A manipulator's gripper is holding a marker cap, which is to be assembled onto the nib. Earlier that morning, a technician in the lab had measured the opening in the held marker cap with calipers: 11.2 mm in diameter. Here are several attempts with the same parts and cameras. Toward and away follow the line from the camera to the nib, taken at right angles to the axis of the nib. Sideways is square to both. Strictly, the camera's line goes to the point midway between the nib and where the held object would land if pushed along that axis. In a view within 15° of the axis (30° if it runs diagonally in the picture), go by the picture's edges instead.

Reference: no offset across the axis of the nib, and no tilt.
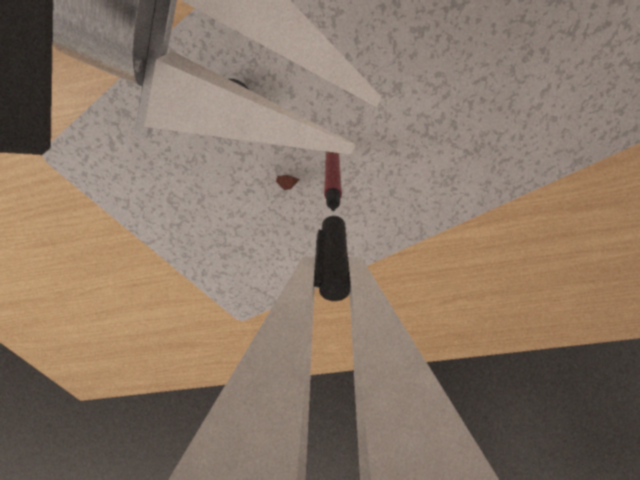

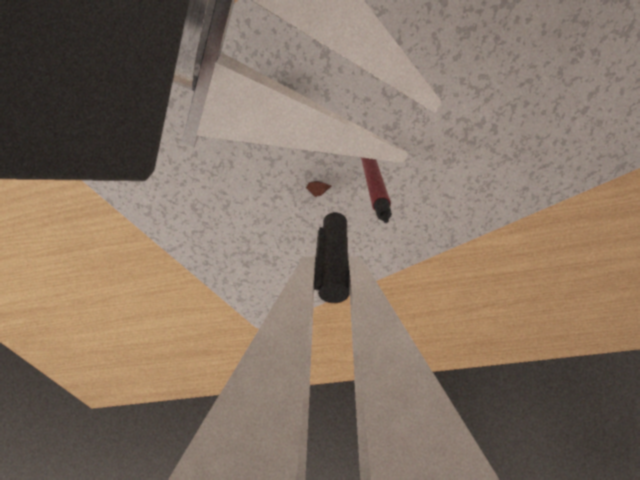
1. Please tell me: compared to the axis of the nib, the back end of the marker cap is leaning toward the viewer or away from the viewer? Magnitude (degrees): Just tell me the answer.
Away, 5°
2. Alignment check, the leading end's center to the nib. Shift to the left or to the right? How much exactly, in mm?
Right, 28.2 mm
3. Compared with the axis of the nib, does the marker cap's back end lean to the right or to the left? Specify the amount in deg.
Left, 2°
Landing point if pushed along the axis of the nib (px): (335, 217)
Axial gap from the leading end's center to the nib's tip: 4.3 mm

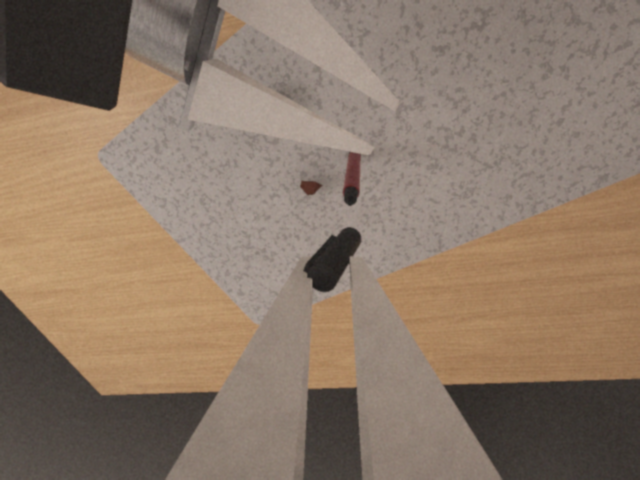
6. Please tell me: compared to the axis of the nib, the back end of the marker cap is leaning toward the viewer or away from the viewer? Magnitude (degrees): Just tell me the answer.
Toward, 10°
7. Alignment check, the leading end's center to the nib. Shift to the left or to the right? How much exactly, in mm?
Left, 1.9 mm
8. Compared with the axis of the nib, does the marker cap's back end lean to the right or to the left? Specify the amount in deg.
Left, 12°
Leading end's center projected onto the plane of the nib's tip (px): (352, 213)
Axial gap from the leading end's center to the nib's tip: 31.6 mm

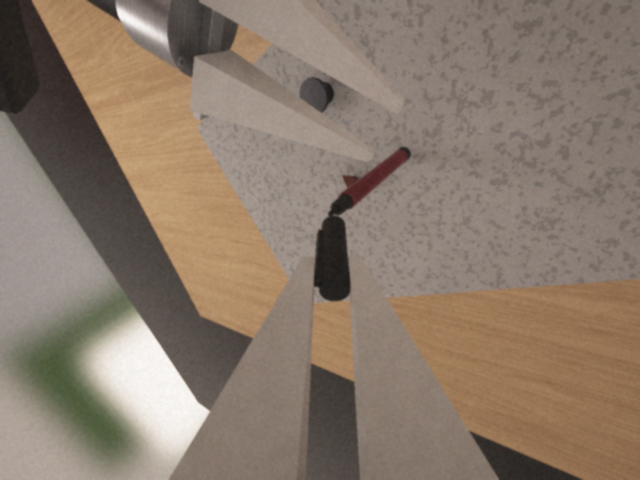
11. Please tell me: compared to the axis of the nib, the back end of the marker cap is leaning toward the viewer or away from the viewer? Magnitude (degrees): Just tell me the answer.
Toward, 22°
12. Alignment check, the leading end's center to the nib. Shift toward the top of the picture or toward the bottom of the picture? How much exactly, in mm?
Up, 6.3 mm
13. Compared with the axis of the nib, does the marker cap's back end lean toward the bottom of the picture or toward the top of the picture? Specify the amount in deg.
Down, 24°
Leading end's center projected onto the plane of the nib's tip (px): (340, 219)
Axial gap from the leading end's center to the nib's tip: 7.9 mm

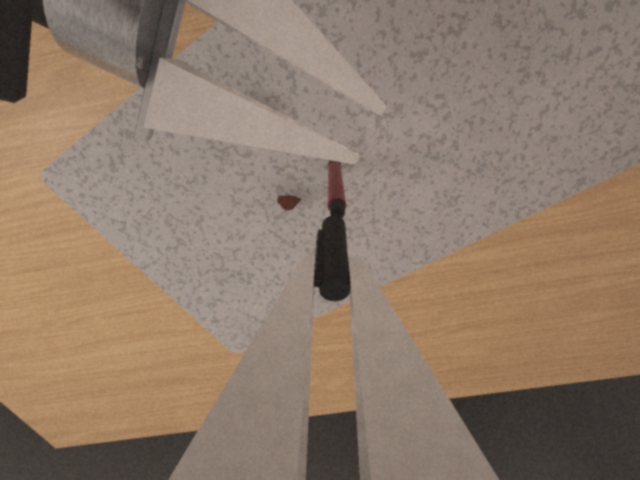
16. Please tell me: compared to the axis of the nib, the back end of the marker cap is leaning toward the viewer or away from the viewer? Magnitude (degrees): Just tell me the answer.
Away, 7°
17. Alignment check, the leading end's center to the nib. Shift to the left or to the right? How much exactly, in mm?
Right, 2.6 mm
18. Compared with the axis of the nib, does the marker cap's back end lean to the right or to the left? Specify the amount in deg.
Left, 1°
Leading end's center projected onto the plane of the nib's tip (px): (333, 220)
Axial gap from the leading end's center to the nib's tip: 6.9 mm
